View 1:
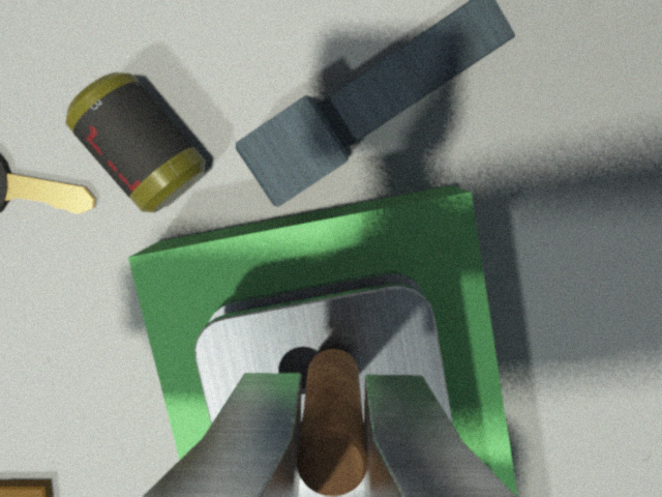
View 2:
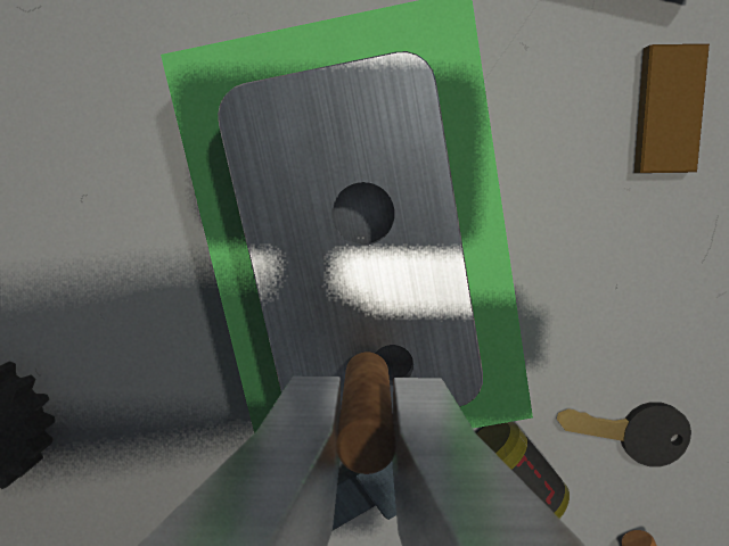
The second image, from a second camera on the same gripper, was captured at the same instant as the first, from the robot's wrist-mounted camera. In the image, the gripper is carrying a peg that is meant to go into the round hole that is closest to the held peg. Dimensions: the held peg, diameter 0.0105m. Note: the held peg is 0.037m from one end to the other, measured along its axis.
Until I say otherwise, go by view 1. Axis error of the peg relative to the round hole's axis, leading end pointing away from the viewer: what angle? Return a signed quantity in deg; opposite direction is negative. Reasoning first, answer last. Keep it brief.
If it were straight, the peg would be seen about 21° from end-on
It's seen about 21° from end-on
Its tail end leans 21 - 21 = 0°
Final answer: 0
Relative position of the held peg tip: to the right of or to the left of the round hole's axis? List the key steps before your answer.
Leading end at (333, 372), round hole at (303, 370)
Gap along the axis ≈ 2.6 mm
Pushed straight in, it lands at (333, 367)
Its miss has a component of 29.6 px to the right
Scale that way ≈ 4.7 px/mm
Offset = 29.6 / 4.7 = 6.3 mm
Final answer: Right
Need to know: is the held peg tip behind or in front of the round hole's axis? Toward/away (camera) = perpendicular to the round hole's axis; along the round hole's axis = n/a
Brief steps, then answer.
View 1: leading end at (333, 372), round hole at (303, 370)
View 2: leading end at (367, 371), round hole at (392, 365)
Let g be the gap along the axis, d the offset away from view 1's camera, and s the offset to the right in view 1
s ≈ 6.3 mm
In view 1 it looks -0.6 mm out along the axis: 0.37 g + 0.93 d - 0.06 s = -0.6
In view 2 it looks 0.8 mm out along the axis: 0.35 g - 0.92 d - 0.2 s = 0.8
Solving: g = 2.6 mm, d = -1.3 mm
Final answer: In front
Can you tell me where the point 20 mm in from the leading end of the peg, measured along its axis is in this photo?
(332, 414)
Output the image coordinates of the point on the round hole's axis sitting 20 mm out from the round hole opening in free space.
(297, 412)
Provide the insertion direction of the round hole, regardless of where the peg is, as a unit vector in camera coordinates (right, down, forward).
[0.01, -0.17, 0.99]
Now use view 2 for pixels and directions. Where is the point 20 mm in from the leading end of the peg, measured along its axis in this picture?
(366, 406)
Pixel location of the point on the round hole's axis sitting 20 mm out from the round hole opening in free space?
(396, 398)
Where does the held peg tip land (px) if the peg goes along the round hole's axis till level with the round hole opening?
(367, 367)
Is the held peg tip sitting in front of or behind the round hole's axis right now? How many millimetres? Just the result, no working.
0.3 mm behind
